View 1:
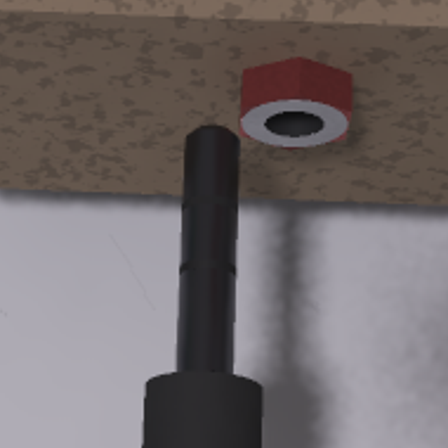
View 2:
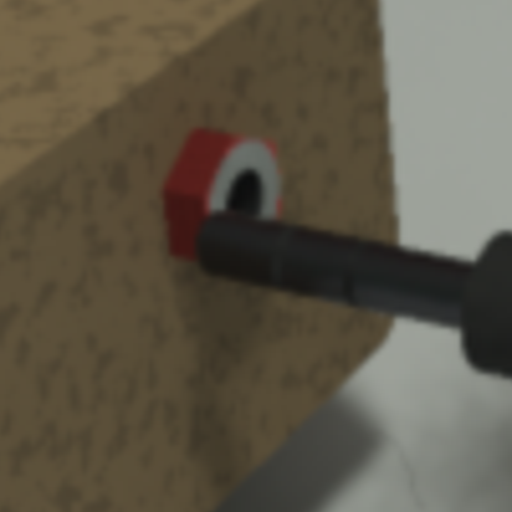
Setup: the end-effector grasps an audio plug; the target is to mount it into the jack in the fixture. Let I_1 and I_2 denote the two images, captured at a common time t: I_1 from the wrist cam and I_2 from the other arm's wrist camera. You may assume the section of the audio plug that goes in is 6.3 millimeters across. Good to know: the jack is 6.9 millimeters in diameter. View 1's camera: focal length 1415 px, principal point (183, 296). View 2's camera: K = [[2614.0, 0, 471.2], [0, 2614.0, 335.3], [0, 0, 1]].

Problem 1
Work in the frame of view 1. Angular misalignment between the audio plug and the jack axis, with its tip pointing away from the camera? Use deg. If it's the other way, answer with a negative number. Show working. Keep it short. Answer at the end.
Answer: Tip at (212, 133)
30 mm back along its center line: (203, 387)
If it were straight, that would be at (203, 387)
The difference has a component of 0.0 px toward the camera
At about 2.47 px/mm, that's 0.0 / 2.47 = 0.0 mm
Its rear end leans asin(0.0 / 30) = 0° that way
=> 0
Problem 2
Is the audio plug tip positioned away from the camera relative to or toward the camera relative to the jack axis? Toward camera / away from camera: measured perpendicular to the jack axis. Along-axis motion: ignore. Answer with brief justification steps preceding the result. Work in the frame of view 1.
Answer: View 1: tip at (212, 133), jack at (294, 124)
View 2: tip at (207, 240), jack at (244, 203)
Let g be the gap along the axis, d the offset away from view 1's camera, and s the offset to the right in view 1
s ≈ -9.4 mm
In view 1 it looks 1.1 mm out along the axis: 0.9 g + 0.44 d + 0.01 s = 1.1
In view 2 it looks 4.1 mm across the axis (down is positive): 0.82 d - 0.57 s = 4.1
Solving: g = 2.1 mm, d = -1.5 mm
=> toward
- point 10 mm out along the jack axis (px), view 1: (293, 204)
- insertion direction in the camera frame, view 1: [0.04, -0.95, 0.32]
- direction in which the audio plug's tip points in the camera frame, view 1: [0.04, -0.95, 0.32]
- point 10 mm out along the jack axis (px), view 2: (333, 221)
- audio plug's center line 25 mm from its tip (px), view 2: (444, 291)
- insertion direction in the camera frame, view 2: [-0.88, -0.19, 0.43]
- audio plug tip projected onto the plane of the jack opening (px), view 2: (188, 236)
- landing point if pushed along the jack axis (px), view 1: (213, 116)
